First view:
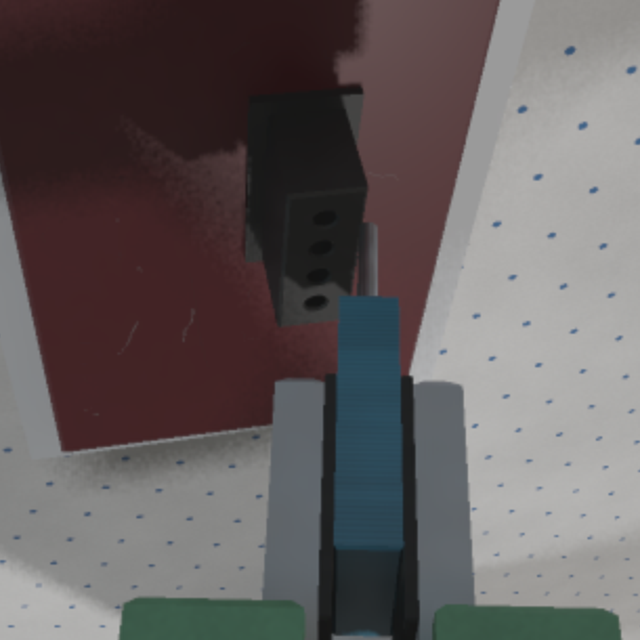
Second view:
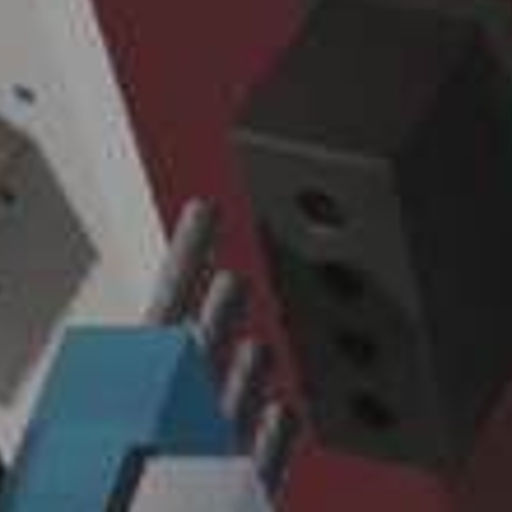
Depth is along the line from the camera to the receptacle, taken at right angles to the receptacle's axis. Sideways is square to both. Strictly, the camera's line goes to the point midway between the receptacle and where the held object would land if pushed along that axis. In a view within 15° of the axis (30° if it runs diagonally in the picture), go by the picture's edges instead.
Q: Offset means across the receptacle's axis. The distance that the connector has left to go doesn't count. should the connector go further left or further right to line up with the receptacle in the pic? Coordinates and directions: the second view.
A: further right
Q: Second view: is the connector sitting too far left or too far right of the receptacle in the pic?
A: too far left
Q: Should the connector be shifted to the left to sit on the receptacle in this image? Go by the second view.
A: No
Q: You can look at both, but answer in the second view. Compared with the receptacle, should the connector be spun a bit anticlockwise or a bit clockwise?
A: clockwise
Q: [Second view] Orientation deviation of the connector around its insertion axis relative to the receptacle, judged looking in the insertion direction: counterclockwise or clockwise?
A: counterclockwise
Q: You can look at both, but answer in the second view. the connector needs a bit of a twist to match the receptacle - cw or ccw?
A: cw
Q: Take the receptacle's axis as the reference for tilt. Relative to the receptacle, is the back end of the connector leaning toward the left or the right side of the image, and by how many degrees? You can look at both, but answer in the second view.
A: Toward the right side, 11 degrees
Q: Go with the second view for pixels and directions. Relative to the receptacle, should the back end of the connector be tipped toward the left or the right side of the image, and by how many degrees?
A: Toward the left side, 11 degrees
